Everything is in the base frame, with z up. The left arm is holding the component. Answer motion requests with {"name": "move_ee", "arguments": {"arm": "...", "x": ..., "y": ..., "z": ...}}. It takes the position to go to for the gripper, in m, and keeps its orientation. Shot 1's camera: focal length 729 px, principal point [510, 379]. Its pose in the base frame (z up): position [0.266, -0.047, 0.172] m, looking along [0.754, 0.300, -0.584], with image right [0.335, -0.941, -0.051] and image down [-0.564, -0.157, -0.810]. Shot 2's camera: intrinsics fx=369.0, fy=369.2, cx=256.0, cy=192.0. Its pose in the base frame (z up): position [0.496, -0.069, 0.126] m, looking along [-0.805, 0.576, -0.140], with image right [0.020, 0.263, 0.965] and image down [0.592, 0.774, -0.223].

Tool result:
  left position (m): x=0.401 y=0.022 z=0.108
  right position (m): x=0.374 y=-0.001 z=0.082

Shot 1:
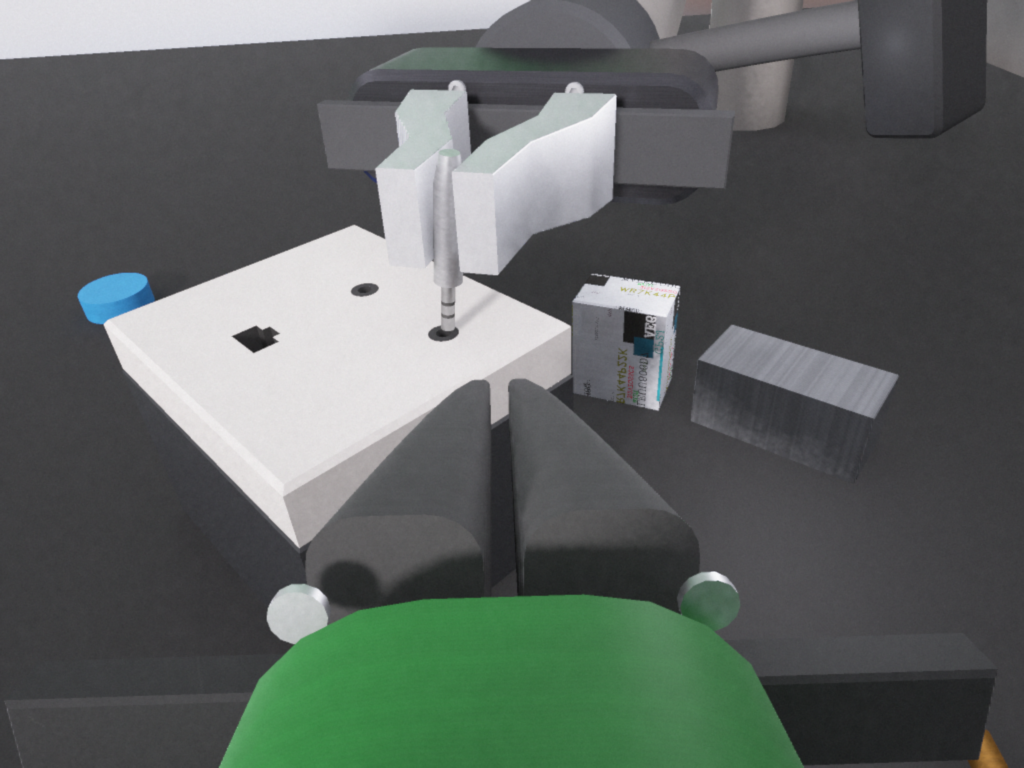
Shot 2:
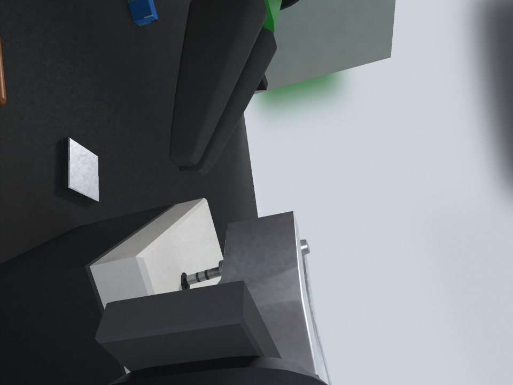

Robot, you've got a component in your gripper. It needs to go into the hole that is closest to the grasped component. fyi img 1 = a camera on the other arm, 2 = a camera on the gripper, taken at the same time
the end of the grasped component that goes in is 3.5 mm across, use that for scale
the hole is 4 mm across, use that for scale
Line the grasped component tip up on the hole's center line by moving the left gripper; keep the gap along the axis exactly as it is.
{"name": "move_ee", "arguments": {"arm": "left", "x": 0.401, "y": 0.023, "z": 0.108}}
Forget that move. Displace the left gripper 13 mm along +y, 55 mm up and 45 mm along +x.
{"name": "move_ee", "arguments": {"arm": "left", "x": 0.446, "y": 0.035, "z": 0.163}}
